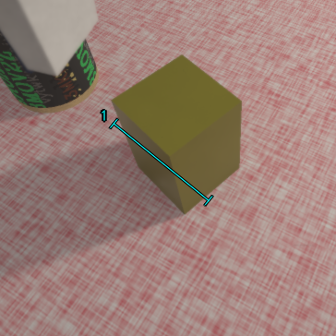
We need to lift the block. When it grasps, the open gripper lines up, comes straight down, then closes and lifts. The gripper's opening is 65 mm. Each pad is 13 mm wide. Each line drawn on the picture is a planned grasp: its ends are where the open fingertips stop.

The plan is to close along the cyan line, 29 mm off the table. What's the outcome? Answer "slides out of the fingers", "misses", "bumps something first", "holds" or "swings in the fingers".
holds
